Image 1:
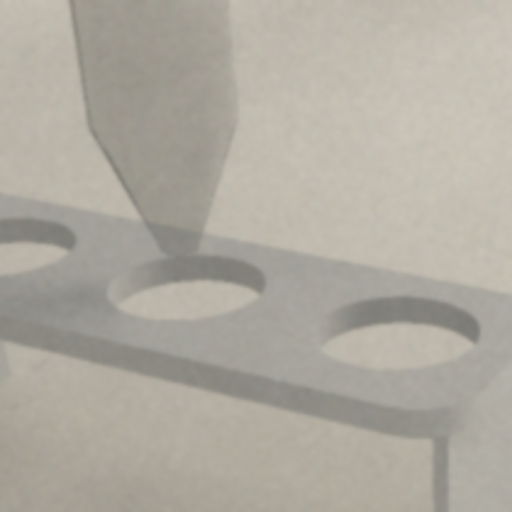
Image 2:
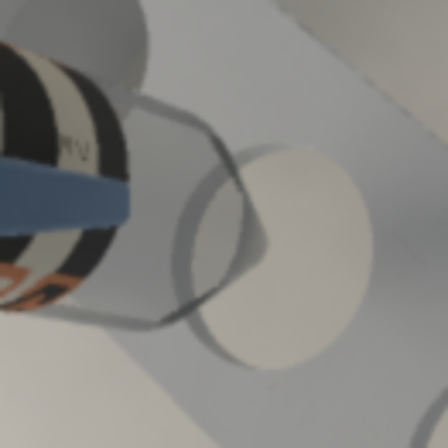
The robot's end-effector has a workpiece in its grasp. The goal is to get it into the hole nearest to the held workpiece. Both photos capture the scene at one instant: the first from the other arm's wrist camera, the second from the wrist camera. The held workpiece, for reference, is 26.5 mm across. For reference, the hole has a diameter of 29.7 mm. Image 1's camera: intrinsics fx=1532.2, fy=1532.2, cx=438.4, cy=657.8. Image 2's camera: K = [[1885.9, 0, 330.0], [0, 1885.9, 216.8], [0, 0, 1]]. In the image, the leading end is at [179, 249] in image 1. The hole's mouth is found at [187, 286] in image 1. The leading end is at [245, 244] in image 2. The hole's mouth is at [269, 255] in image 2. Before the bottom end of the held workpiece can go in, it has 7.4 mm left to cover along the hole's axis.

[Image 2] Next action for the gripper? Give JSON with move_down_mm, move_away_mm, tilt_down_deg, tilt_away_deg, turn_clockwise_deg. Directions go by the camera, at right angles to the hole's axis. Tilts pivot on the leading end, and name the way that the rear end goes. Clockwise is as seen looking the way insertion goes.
{"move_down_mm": 0.6, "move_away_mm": 0.5, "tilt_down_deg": 0, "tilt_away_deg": 0, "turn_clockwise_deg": 0}

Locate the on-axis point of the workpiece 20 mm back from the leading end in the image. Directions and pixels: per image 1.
[166, 141]

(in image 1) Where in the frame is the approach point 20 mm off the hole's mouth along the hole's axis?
[174, 181]

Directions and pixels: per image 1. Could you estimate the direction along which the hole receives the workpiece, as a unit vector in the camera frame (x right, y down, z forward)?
[0.01, 0.80, 0.60]

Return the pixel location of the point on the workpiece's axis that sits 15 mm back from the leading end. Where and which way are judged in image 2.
[182, 227]

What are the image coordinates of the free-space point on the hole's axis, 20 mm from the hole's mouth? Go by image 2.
[188, 234]

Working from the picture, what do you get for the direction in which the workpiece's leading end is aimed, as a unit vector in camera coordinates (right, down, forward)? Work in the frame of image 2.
[0.45, 0.14, 0.88]

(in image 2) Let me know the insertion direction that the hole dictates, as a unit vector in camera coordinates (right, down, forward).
[0.45, 0.14, 0.88]

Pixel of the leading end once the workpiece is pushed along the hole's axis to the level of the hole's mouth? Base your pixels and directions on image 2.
[273, 251]

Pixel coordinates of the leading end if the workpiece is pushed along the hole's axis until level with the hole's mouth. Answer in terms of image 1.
[184, 287]

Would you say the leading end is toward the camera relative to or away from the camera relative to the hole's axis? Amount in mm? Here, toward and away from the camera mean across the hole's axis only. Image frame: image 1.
0 mm

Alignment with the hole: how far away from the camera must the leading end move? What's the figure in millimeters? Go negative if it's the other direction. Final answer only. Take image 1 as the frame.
0
